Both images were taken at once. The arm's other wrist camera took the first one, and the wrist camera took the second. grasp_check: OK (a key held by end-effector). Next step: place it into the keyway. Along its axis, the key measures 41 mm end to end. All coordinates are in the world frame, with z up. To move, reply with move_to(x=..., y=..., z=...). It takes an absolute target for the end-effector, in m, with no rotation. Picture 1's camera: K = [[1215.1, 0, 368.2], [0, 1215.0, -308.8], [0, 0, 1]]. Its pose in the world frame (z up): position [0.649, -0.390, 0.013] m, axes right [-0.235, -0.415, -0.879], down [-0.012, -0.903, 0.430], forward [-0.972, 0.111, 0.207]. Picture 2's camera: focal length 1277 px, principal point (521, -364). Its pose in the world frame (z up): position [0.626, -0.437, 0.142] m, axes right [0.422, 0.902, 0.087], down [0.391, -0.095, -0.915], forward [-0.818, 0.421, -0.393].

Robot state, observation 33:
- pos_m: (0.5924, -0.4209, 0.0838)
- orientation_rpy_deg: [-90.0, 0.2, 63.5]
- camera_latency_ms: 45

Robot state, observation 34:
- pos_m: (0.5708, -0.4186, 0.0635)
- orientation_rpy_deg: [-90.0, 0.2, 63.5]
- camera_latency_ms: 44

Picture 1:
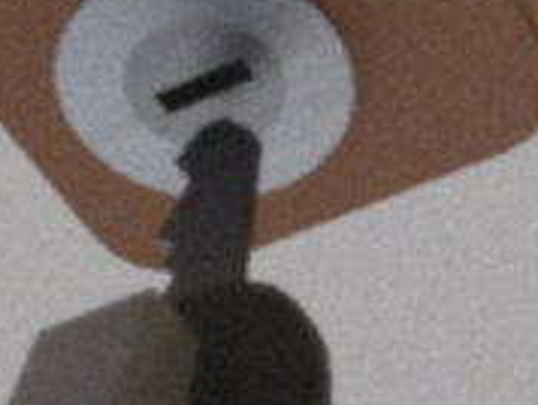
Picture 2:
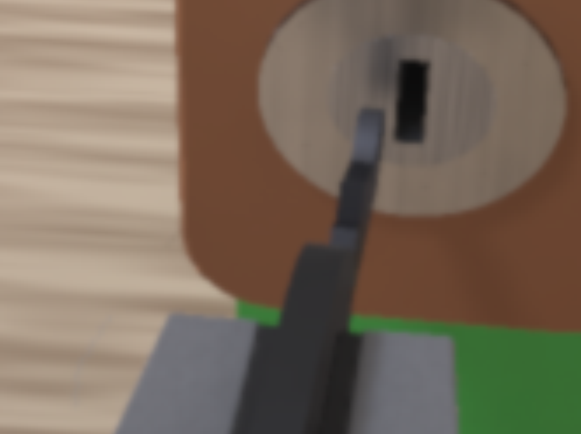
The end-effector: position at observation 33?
(0.5924, -0.4209, 0.0838)
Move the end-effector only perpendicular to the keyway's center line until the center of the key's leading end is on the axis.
move_to(x=0.5721, y=-0.4160, z=0.0636)
